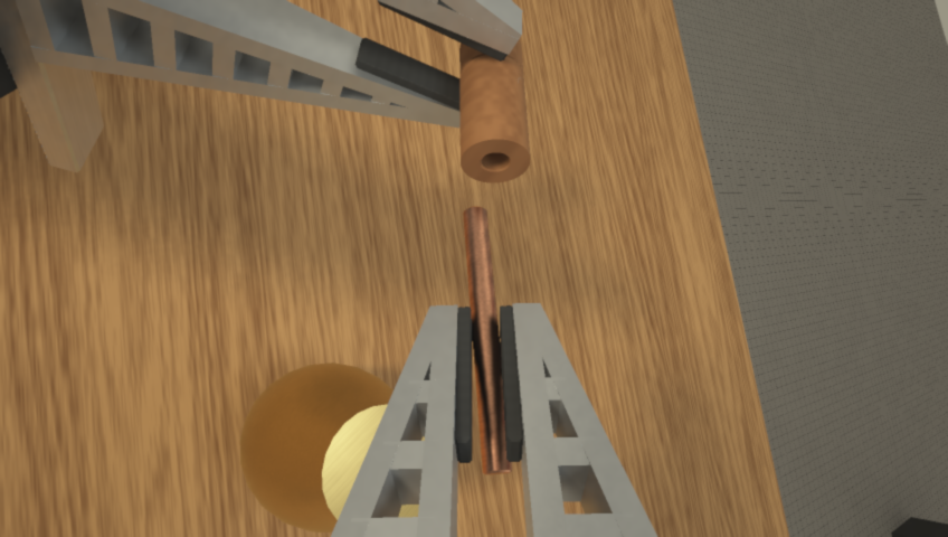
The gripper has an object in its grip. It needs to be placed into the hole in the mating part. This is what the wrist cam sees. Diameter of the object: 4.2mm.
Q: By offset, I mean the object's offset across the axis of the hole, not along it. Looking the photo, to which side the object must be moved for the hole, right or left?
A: Right
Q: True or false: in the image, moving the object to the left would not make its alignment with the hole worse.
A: False
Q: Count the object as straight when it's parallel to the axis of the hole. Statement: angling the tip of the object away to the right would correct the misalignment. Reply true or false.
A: true
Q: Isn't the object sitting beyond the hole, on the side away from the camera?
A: Yes
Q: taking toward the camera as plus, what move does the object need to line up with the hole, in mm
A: +7 mm
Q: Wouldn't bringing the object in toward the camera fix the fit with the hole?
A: Yes
